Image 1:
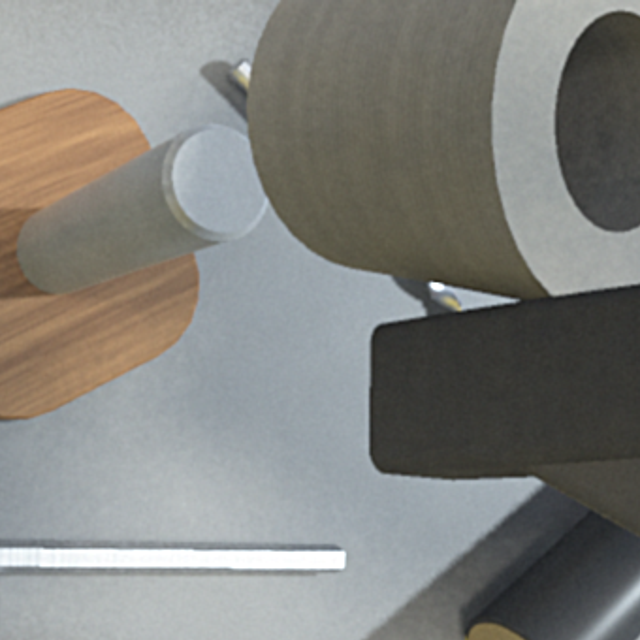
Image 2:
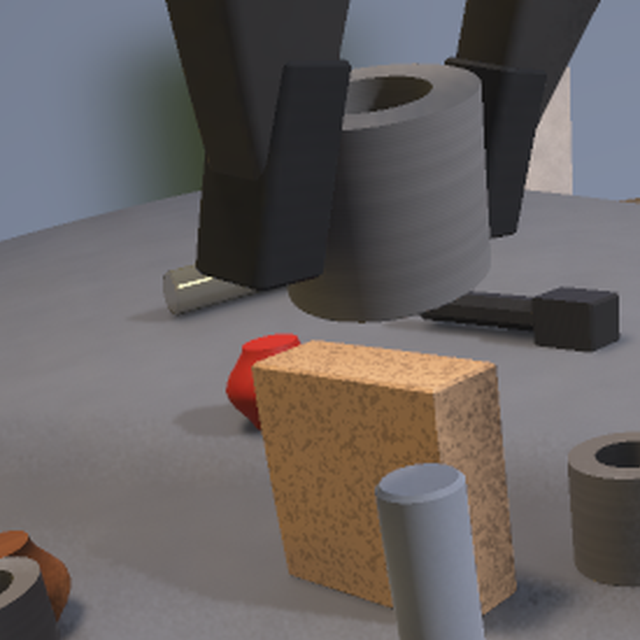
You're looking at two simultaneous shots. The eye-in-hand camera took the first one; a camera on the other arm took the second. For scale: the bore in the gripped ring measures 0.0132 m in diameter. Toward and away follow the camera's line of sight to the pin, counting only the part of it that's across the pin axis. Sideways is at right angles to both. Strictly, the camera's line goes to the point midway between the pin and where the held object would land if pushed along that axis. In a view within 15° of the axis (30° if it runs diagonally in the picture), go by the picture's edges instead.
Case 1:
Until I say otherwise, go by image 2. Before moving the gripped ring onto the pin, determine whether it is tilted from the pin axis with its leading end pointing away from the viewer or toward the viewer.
away
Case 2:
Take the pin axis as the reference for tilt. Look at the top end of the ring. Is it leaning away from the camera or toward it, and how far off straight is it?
Toward the camera, 14.6 degrees
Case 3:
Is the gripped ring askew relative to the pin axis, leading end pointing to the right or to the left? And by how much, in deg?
1.7° right
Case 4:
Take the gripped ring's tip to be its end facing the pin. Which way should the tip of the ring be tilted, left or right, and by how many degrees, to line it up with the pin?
Left, 1.7 degrees
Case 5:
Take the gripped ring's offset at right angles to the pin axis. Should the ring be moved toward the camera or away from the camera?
toward the camera
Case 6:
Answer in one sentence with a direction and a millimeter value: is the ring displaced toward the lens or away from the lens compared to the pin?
It is displaced 1 mm away from the lens.
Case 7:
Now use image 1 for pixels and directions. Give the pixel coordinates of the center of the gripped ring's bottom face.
(377, 110)
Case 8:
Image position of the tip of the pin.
(220, 180)
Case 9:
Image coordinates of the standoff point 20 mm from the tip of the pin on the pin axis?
(348, 130)
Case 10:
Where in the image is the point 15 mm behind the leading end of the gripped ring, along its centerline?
(541, 116)
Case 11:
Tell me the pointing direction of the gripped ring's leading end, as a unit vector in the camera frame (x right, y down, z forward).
[-0.64, -0.30, 0.71]
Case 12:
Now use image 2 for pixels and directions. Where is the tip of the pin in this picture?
(419, 478)
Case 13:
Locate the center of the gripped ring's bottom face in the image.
(389, 273)
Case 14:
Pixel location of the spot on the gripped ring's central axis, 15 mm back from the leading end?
(375, 150)
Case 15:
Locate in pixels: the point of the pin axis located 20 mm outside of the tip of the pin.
(401, 317)
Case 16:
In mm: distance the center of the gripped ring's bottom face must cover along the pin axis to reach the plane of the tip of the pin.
25 mm
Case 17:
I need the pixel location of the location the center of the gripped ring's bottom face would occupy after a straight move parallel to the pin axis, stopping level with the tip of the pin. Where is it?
(412, 477)
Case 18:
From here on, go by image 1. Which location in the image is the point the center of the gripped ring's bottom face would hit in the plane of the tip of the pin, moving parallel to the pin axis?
(210, 178)
